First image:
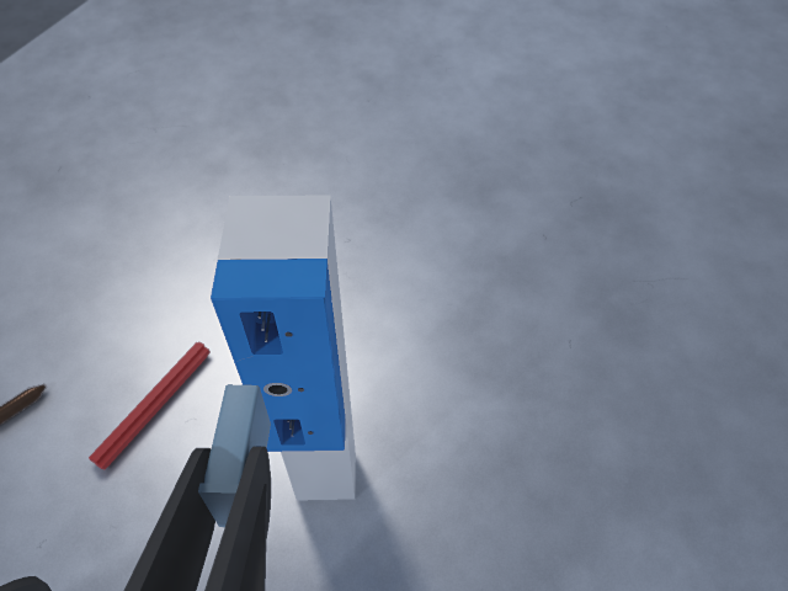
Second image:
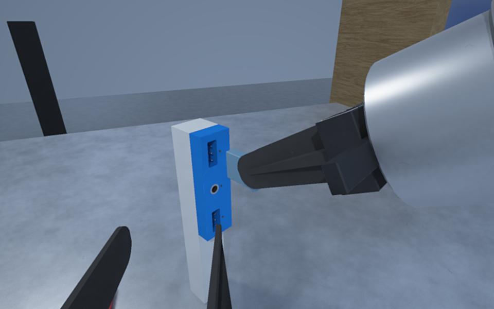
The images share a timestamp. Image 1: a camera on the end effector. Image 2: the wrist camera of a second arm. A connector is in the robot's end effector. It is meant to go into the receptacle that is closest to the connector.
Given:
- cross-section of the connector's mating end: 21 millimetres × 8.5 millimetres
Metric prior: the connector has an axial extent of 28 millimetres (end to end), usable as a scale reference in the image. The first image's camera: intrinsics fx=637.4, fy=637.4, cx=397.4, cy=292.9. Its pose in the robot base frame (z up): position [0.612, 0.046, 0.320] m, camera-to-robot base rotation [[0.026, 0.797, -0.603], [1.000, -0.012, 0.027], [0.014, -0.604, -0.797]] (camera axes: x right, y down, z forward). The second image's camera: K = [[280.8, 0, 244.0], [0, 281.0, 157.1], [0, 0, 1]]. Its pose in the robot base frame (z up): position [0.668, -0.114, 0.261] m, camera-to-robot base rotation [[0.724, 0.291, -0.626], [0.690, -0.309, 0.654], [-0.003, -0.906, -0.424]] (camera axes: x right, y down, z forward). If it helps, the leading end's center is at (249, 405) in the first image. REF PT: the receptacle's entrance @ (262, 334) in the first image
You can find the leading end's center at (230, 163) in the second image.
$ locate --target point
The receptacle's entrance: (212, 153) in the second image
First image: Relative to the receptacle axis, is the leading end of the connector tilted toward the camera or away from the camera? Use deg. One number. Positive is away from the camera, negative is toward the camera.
1

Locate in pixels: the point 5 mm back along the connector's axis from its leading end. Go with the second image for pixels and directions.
(235, 165)

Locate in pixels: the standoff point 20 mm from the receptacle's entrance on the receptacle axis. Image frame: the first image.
(254, 398)

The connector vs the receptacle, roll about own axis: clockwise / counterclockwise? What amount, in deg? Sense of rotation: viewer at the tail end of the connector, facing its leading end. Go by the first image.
0 degrees

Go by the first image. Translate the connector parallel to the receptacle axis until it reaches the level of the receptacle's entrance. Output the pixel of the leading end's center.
(258, 334)

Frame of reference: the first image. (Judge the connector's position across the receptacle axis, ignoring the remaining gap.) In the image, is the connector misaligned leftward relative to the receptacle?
Yes

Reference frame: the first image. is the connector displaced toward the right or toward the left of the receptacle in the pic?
toward the left

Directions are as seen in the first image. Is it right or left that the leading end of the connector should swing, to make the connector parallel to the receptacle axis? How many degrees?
Left, 3 degrees

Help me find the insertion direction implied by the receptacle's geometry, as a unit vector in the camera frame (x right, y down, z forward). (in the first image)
[-0.03, -0.80, 0.60]

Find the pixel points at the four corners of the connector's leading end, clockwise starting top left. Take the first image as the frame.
(225, 383), (259, 384), (271, 424), (240, 423)

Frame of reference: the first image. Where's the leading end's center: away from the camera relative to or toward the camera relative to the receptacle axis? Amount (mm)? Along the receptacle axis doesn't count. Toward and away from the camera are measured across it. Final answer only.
Away, 0.5 mm

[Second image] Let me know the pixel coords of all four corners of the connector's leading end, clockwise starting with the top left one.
(225, 151), (234, 148), (235, 173), (227, 177)

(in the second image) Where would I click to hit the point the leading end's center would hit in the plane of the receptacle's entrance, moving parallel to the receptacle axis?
(211, 154)

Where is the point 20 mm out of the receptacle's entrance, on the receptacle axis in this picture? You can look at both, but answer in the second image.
(230, 161)

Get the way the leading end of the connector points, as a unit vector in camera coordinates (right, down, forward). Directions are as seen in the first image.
[0.03, -0.78, 0.63]

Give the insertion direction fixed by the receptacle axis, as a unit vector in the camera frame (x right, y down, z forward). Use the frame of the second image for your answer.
[-0.72, -0.29, 0.63]

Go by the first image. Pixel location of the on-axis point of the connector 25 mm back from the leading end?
(230, 499)

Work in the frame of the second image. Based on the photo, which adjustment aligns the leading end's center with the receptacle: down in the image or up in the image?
Up

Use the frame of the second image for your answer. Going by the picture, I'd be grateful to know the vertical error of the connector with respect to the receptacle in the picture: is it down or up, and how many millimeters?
Down, 0.8 mm
